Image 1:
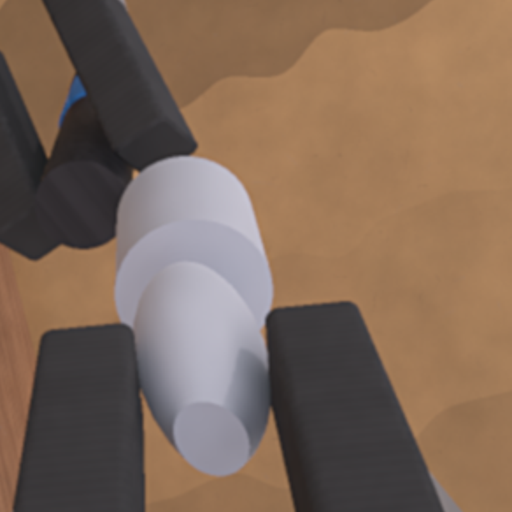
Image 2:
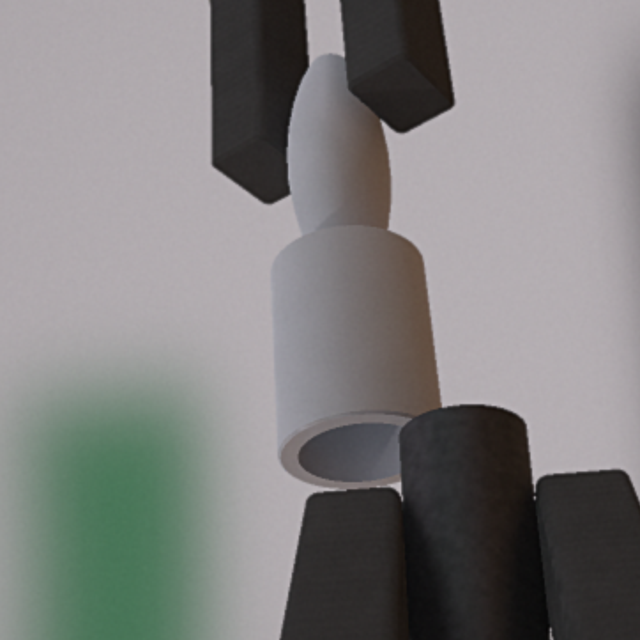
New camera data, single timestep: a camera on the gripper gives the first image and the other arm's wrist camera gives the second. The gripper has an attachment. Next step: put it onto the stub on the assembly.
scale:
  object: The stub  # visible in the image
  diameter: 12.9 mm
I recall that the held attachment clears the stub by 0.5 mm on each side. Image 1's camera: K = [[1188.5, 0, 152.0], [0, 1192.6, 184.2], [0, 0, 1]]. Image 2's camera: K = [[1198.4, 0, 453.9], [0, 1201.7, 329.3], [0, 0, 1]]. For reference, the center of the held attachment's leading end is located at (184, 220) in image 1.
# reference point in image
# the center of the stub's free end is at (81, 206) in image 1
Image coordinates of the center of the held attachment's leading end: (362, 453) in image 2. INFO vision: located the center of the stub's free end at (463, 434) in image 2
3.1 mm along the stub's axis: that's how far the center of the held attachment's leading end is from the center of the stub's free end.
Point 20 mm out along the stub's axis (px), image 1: (67, 263)
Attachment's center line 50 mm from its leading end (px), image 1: (207, 406)
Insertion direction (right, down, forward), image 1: [0.03, -0.33, 0.94]
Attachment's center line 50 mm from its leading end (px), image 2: (334, 109)
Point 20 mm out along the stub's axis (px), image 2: (449, 269)
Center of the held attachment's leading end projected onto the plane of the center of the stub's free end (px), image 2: (363, 479)
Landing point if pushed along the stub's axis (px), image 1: (184, 212)
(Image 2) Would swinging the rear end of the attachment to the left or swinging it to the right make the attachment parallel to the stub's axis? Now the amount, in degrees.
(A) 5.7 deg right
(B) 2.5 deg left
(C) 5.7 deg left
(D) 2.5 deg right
D
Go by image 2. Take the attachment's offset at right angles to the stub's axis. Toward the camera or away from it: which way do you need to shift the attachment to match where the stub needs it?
Toward
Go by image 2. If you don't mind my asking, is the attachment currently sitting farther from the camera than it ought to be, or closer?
farther
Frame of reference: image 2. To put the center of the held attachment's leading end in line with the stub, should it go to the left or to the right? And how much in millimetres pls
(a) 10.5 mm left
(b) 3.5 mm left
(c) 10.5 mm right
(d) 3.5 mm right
c
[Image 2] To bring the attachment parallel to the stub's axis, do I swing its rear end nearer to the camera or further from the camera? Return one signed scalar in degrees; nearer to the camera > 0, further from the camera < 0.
1.1
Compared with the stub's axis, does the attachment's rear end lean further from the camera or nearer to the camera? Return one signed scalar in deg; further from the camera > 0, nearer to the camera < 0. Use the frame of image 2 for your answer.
1.1
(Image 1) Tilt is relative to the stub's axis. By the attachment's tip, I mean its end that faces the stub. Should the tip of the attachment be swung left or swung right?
It should be swung right.
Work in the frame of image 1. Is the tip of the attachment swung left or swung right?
It's swung left.
